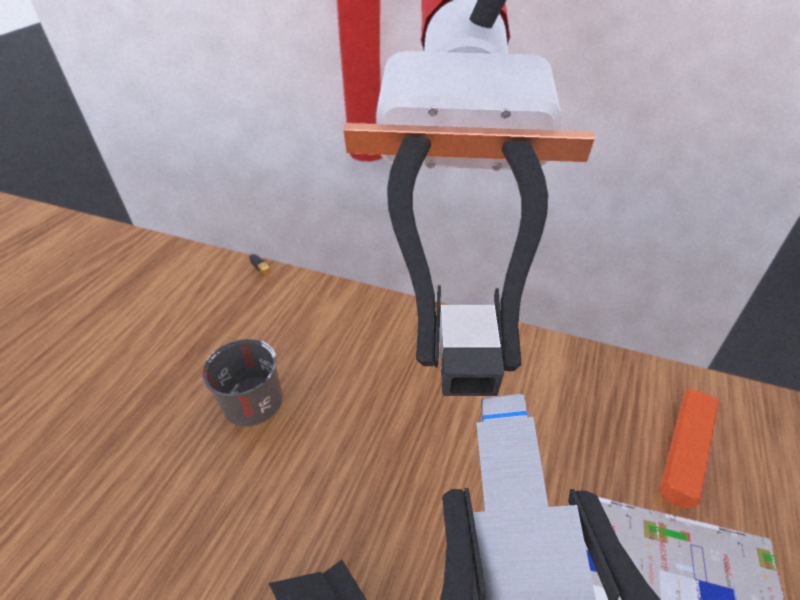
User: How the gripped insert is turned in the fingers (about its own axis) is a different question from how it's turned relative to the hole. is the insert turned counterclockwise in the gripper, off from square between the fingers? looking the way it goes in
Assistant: yes
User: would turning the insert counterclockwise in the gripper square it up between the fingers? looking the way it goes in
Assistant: no
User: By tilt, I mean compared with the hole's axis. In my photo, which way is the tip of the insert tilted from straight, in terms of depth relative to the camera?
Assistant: Toward the camera
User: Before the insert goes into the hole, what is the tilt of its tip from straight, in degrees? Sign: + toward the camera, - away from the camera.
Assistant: +2°
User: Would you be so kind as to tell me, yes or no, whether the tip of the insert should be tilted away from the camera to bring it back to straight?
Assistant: Yes
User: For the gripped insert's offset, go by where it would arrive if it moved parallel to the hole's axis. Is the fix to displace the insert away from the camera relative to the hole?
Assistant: No
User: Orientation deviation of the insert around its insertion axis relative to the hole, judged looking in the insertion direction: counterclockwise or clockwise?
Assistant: counterclockwise
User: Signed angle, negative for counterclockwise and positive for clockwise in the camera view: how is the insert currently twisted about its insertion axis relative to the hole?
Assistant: -14°
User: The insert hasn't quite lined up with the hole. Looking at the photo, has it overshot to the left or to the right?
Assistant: It has overshot to the right.
